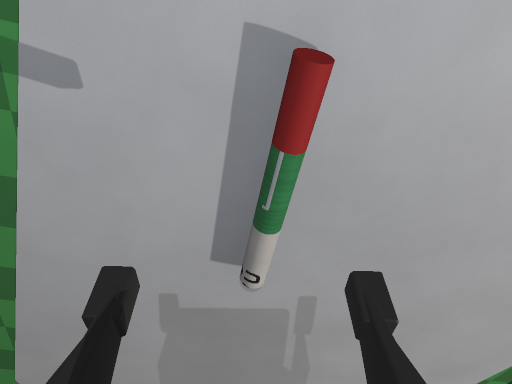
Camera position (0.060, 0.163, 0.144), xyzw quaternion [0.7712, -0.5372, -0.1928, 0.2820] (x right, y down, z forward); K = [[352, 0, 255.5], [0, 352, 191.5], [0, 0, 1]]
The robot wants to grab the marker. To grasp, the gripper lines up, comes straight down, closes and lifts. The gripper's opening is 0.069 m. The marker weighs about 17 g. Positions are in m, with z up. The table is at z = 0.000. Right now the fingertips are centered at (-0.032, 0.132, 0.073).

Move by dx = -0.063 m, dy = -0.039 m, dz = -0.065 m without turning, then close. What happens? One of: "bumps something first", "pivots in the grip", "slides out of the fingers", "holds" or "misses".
holds
